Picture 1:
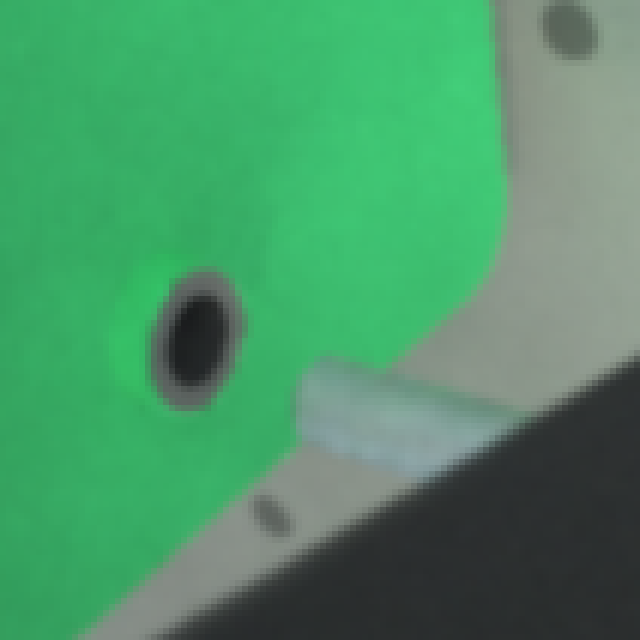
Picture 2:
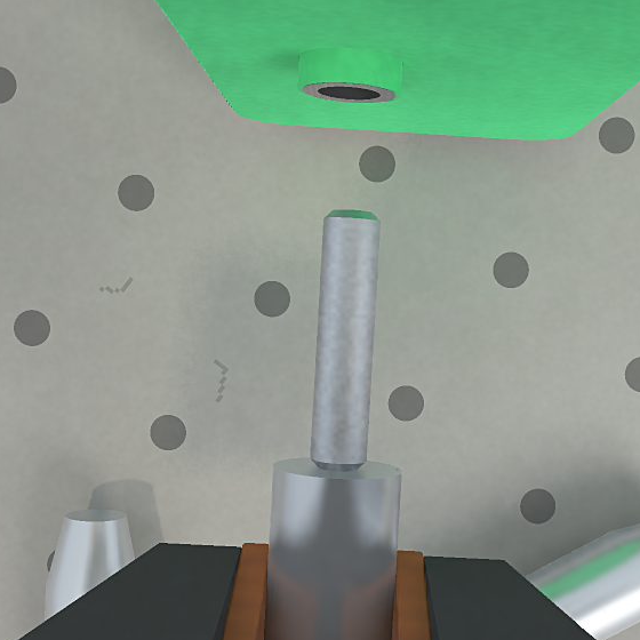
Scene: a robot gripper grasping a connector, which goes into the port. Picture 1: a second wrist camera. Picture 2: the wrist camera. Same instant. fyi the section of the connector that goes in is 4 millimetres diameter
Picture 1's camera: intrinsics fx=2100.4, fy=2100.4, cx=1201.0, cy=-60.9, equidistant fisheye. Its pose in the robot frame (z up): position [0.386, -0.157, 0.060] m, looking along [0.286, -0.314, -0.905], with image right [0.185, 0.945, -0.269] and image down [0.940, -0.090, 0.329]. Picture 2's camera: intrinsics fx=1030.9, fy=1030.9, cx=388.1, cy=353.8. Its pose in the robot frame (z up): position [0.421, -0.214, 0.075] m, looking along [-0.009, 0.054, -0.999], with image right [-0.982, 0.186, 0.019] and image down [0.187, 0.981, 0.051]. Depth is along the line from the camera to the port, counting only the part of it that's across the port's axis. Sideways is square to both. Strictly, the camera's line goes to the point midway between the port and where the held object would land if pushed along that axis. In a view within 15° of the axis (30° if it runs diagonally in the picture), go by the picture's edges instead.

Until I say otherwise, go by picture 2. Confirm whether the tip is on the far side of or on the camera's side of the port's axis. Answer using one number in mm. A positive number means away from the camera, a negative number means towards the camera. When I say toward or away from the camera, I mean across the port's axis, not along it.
-2.3
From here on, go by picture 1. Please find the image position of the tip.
(312, 397)
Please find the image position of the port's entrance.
(197, 340)
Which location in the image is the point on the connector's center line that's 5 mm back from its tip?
(406, 426)
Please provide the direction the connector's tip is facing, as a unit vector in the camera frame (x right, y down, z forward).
[-0.96, -0.14, 0.23]
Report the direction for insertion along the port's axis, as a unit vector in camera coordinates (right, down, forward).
[-0.96, -0.14, 0.23]
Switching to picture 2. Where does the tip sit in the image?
(352, 211)
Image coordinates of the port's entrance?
(349, 92)
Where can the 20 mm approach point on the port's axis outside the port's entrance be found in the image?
(333, 371)
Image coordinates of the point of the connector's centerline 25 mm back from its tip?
(332, 565)
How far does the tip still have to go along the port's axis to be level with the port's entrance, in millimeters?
8.6 mm
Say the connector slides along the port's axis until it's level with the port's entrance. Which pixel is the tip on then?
(359, 86)
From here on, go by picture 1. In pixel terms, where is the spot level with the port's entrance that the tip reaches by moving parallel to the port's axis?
(163, 348)
